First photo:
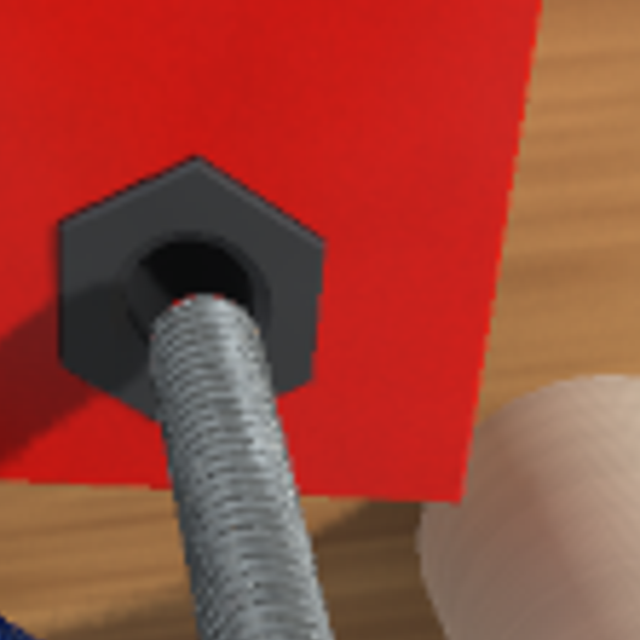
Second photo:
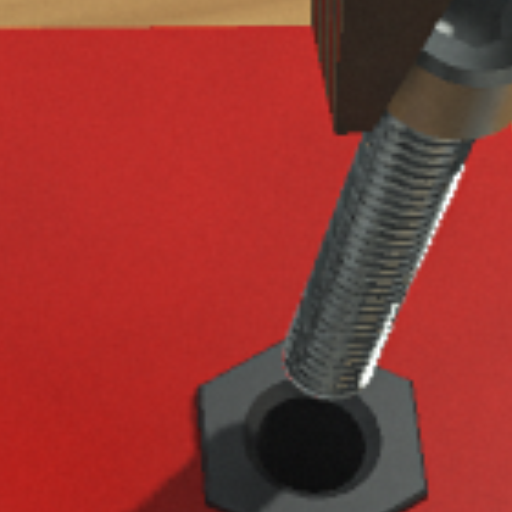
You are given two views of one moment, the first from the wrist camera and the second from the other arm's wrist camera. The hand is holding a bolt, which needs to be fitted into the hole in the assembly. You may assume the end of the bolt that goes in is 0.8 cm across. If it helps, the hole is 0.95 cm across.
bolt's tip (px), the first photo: [203, 343]
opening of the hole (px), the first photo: [191, 309]
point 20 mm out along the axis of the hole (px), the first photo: [203, 453]
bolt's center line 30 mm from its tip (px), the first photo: [261, 617]
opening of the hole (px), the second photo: [312, 436]
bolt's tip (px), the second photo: [326, 361]
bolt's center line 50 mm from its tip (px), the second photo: [466, 21]
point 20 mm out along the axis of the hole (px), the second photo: [339, 311]
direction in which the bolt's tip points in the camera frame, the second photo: [-0.16, 0.57, 0.81]
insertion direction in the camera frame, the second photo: [-0.09, 0.62, 0.78]
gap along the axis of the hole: 0.0090 m
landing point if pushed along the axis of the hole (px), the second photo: [314, 415]
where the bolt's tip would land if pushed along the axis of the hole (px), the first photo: [197, 283]
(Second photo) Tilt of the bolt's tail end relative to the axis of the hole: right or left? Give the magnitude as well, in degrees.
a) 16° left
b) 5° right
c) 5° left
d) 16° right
b
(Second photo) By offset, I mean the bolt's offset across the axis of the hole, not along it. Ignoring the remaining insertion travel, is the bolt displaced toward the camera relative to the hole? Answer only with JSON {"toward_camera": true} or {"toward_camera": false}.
{"toward_camera": false}
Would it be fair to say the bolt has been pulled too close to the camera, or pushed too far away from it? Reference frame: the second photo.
pushed
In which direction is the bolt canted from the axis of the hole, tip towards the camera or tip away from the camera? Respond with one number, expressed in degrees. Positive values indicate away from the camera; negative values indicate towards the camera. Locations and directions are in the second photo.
+2
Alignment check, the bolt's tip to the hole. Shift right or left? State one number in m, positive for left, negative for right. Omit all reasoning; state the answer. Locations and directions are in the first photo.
+0.0007
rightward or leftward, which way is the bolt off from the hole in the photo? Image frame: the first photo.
rightward
